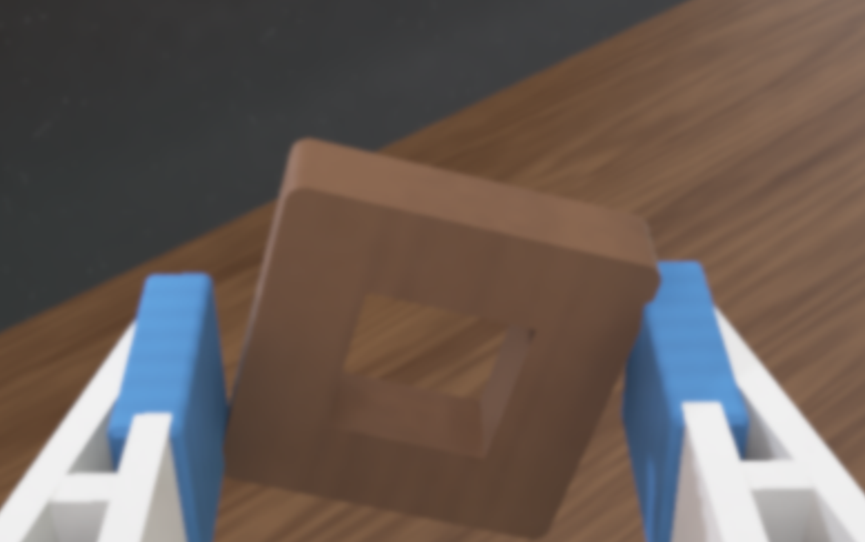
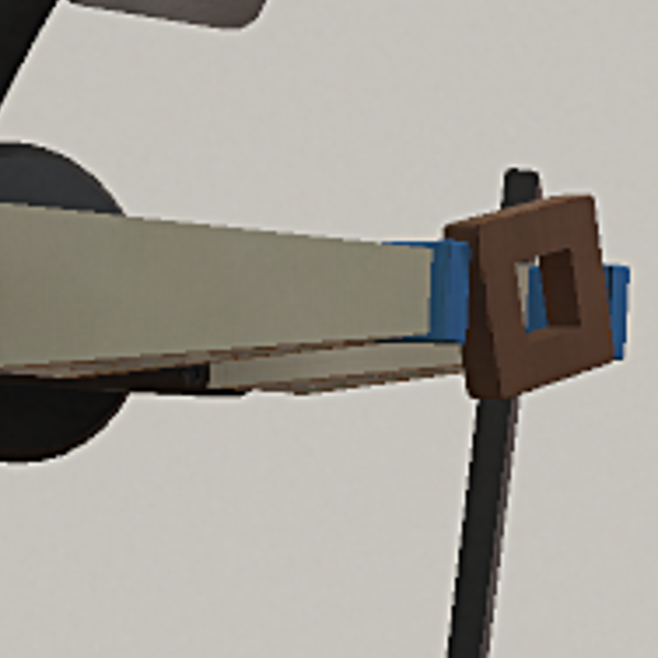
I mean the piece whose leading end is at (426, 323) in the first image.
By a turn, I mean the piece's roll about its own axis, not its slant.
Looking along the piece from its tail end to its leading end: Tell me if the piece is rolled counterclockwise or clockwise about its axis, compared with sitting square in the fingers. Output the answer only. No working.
clockwise

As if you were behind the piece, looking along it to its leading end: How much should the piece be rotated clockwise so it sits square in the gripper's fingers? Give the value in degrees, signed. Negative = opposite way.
-17

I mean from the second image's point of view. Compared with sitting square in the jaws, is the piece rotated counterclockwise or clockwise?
counterclockwise
